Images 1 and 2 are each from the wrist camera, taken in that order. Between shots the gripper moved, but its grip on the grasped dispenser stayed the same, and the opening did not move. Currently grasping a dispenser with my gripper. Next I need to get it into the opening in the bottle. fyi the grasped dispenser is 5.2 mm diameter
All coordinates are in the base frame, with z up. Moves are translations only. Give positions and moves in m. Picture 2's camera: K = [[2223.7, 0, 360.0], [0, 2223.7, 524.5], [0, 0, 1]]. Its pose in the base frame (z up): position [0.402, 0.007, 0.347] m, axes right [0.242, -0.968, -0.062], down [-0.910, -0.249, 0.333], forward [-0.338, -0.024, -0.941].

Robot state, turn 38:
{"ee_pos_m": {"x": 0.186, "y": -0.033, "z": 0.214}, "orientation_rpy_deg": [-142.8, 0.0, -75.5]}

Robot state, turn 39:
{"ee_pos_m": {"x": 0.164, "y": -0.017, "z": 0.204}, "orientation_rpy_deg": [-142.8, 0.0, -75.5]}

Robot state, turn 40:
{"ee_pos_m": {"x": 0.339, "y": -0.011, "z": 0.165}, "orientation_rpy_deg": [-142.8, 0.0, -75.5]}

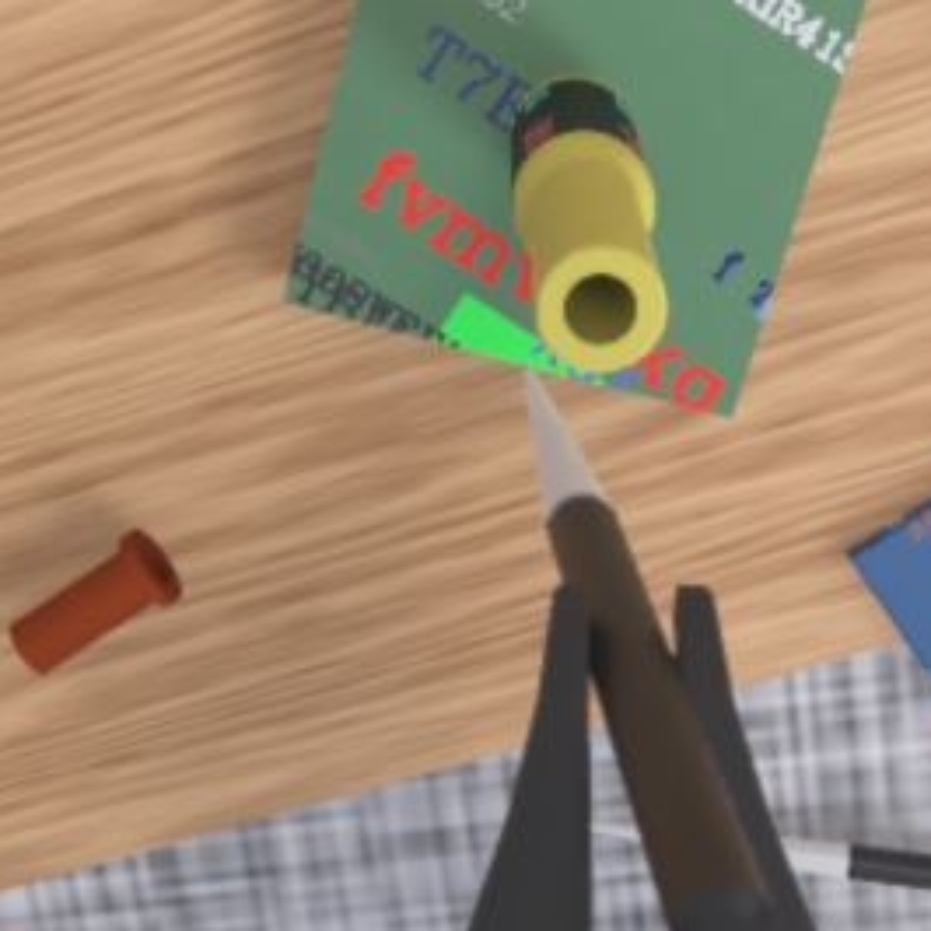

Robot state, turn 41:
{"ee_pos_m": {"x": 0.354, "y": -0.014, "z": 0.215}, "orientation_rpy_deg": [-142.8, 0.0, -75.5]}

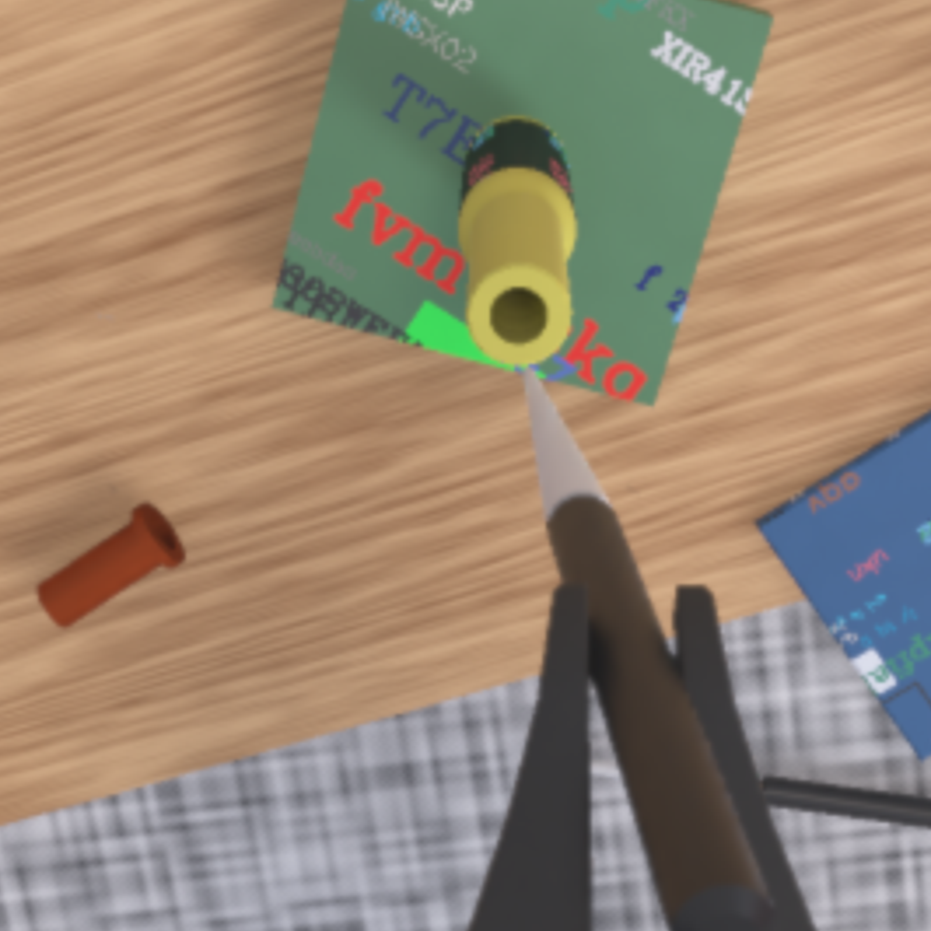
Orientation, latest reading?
[-142.8, 0.0, -75.5]
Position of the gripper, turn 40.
{"x": 0.339, "y": -0.011, "z": 0.165}
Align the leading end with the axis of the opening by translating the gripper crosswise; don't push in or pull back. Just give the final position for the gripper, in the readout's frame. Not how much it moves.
{"x": 0.347, "y": -0.015, "z": 0.215}
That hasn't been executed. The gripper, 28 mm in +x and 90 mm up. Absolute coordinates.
{"x": 0.382, "y": -0.014, "z": 0.305}
